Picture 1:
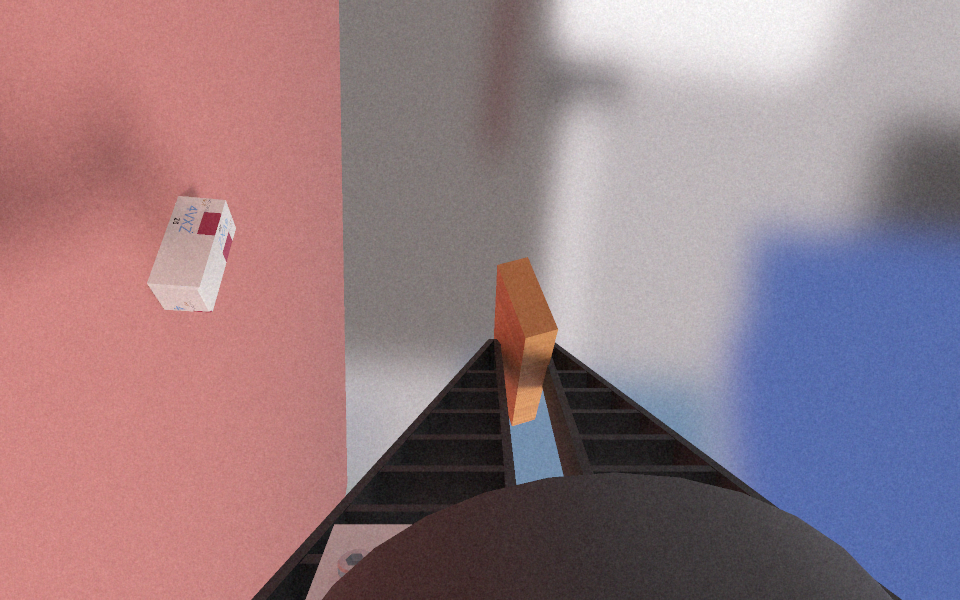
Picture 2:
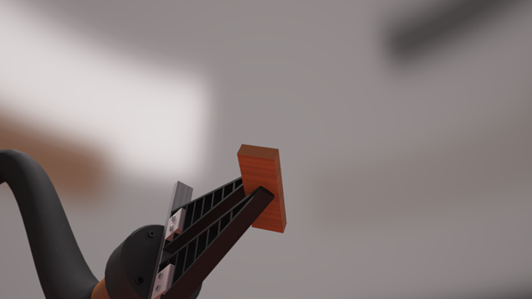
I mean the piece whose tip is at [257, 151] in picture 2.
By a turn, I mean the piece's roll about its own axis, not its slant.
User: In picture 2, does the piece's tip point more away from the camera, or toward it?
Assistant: toward

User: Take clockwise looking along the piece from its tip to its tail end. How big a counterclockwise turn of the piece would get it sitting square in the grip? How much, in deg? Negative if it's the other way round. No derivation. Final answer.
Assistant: 17.0

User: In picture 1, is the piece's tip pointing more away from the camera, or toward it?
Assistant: away
